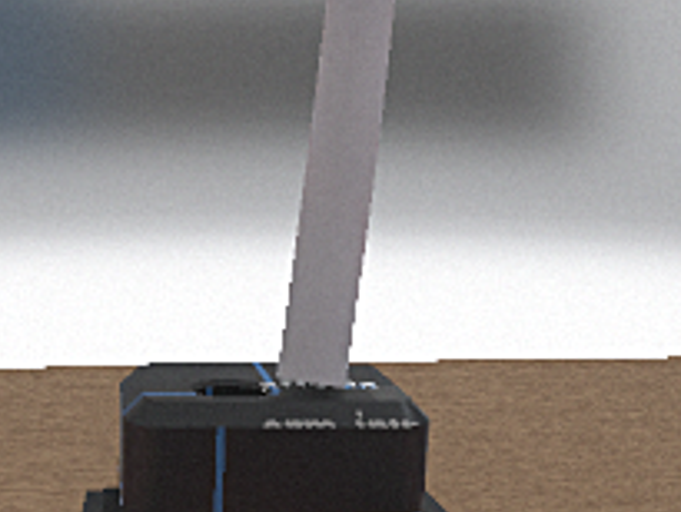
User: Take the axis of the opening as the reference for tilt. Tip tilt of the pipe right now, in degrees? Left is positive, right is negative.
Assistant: +7°
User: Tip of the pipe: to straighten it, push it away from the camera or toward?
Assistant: Away
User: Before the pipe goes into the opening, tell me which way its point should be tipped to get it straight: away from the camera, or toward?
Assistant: Away
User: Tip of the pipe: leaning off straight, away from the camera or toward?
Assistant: Toward
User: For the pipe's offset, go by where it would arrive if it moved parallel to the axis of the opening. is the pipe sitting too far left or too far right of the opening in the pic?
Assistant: too far right
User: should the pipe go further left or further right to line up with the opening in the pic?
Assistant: further left
